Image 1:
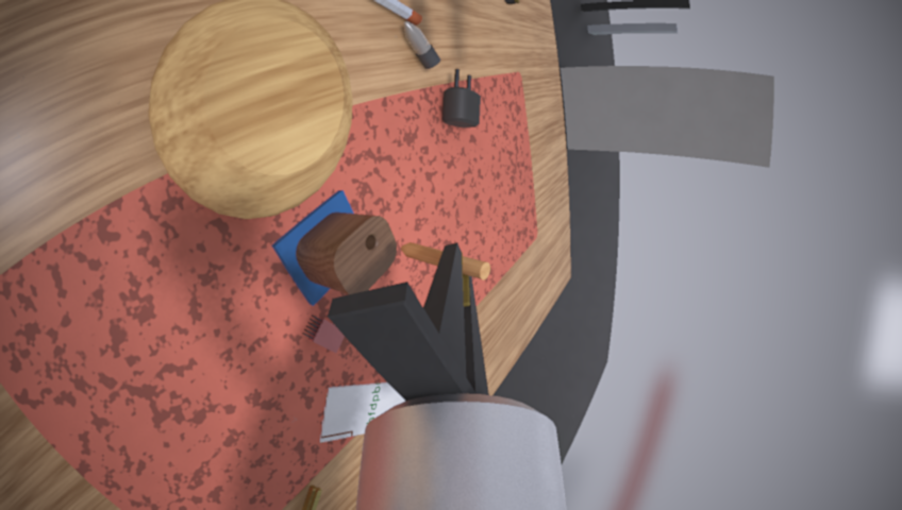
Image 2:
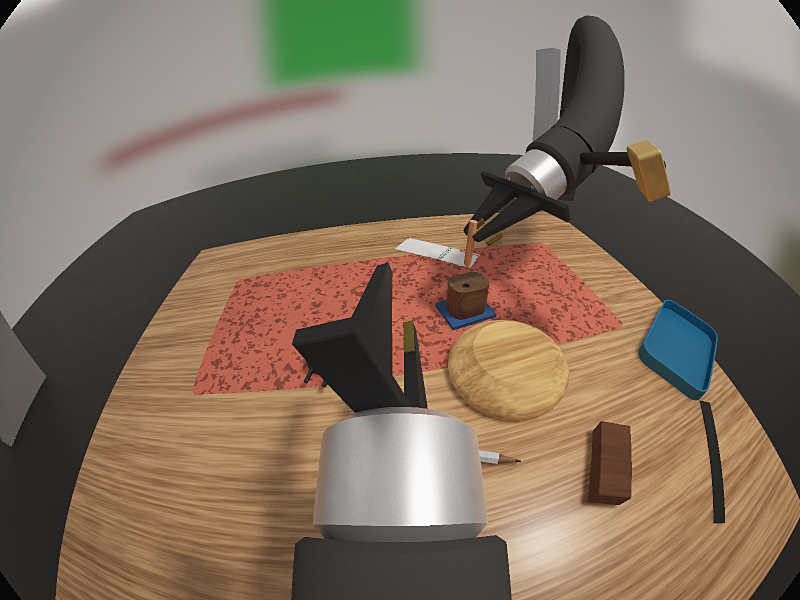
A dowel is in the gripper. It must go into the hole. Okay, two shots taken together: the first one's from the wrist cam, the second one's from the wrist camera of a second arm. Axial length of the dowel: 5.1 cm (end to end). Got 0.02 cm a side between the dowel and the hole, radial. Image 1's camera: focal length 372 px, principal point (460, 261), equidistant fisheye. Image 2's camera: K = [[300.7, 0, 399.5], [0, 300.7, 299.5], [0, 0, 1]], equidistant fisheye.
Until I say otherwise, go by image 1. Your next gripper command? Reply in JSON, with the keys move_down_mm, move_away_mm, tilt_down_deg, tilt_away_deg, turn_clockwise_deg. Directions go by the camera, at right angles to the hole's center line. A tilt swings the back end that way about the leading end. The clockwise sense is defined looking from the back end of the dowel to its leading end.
{"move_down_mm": -0.2, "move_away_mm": -0.9, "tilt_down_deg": -4, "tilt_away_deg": 3, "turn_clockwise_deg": 0}
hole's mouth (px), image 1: (371, 242)
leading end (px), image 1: (403, 248)
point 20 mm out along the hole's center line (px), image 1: (398, 246)
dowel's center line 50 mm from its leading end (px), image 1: (483, 270)
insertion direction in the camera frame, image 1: [-0.83, -0.15, 0.54]
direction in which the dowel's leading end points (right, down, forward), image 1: [-0.79, -0.22, 0.58]
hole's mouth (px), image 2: (465, 285)
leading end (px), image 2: (466, 266)
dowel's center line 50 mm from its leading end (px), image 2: (473, 222)
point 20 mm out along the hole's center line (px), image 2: (467, 269)
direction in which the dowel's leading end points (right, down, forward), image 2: [-0.03, 0.82, 0.57]
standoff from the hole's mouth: 0.0229 m
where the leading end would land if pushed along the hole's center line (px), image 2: (465, 284)
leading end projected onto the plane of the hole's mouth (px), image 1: (372, 243)
